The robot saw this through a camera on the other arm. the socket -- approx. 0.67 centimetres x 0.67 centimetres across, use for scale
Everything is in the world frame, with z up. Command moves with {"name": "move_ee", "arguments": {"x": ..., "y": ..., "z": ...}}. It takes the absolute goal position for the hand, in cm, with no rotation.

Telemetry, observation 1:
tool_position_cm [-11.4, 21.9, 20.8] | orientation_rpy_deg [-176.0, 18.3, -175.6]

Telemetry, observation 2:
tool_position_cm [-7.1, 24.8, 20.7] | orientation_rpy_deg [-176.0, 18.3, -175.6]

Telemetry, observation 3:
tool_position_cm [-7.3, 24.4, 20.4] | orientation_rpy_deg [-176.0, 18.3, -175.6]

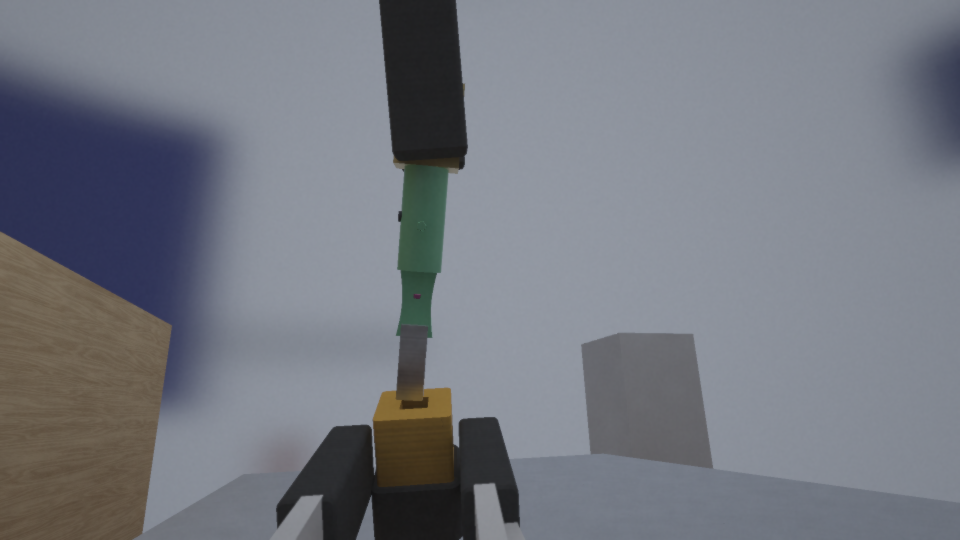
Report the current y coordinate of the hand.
24.4

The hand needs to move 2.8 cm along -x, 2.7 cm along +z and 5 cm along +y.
{"name": "move_ee", "arguments": {"x": -10.1, "y": 29.4, "z": 23.1}}

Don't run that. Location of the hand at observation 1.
[-11.4, 21.9, 20.8]
